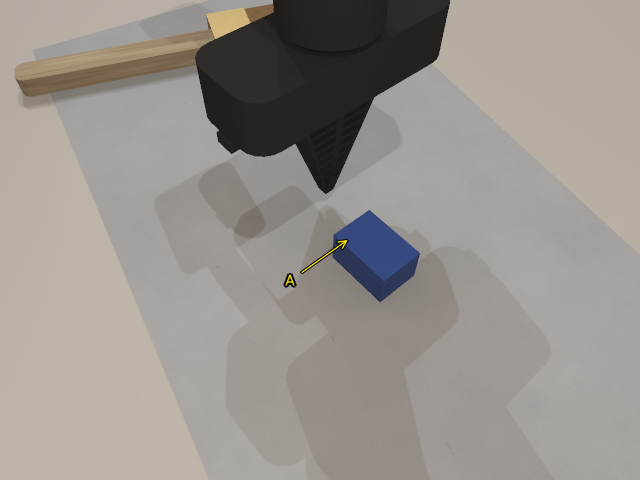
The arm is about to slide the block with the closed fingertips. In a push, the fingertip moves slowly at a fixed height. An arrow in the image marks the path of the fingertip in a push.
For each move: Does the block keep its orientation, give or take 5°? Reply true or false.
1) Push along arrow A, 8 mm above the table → false
